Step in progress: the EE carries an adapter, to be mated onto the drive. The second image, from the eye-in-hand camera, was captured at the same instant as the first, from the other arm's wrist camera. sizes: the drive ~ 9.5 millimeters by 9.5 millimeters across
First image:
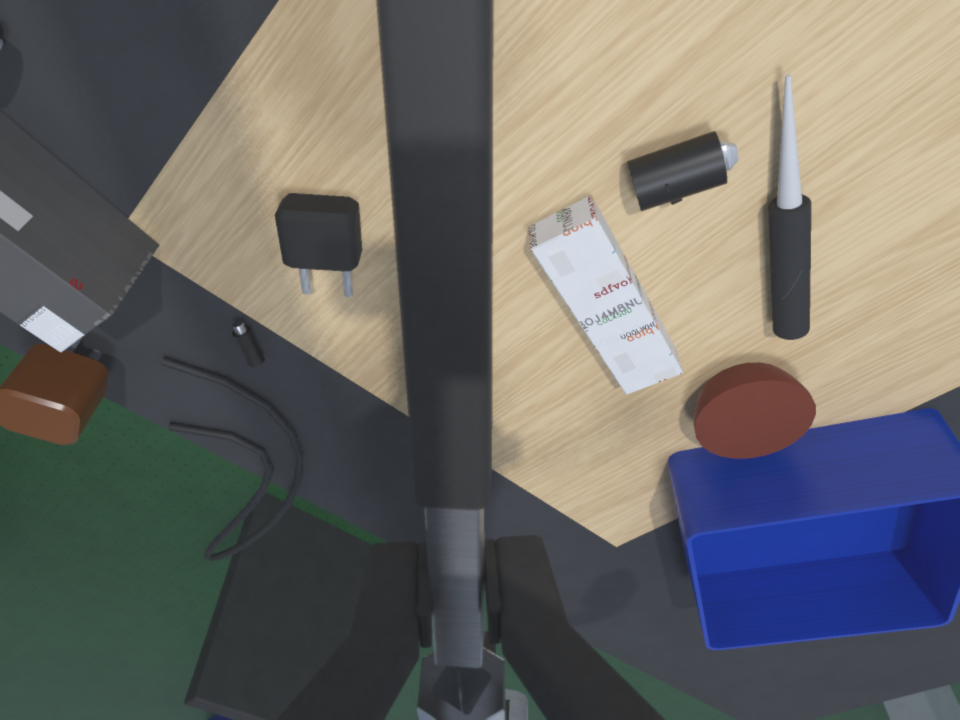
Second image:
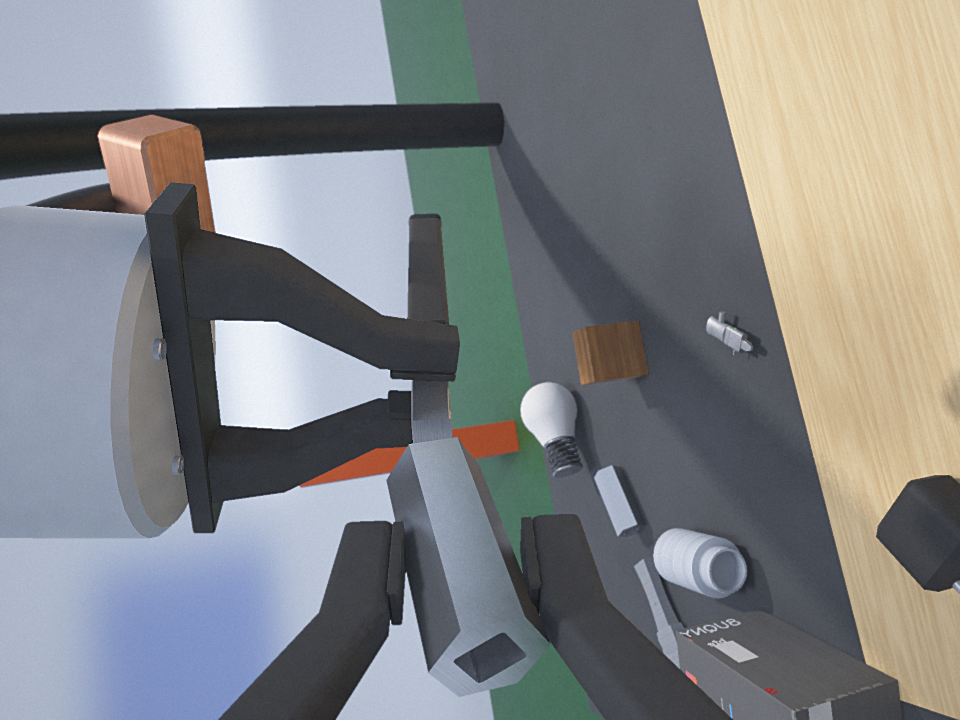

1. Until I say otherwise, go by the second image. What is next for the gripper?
Tilt the adapter's tail end 11° left, pivoting on its leading end. Roll it 27° clockwise, as seen from its tail end. Then push it straight on.

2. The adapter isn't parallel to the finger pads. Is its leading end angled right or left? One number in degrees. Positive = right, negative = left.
-13

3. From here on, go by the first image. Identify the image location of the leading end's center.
(461, 683)

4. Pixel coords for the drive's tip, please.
(460, 645)

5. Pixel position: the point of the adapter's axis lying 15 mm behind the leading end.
(465, 710)

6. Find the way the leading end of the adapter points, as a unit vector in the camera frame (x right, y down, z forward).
[-0.03, -0.75, -0.66]

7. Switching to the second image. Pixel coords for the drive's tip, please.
(432, 434)

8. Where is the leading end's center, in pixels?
(433, 471)

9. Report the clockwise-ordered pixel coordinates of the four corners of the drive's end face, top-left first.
(411, 420), (451, 418), (452, 448), (413, 450)

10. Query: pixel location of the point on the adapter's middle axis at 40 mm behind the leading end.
(479, 622)

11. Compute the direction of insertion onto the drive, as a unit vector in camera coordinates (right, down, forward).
[-0.08, -0.56, 0.83]

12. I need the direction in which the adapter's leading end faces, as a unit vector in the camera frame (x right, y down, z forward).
[-0.26, -0.53, 0.81]

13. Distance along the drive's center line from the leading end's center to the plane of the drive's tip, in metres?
0.0127 m

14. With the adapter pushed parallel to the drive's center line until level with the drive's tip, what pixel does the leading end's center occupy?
(432, 434)

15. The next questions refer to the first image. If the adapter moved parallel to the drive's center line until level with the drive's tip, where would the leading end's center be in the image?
(460, 645)
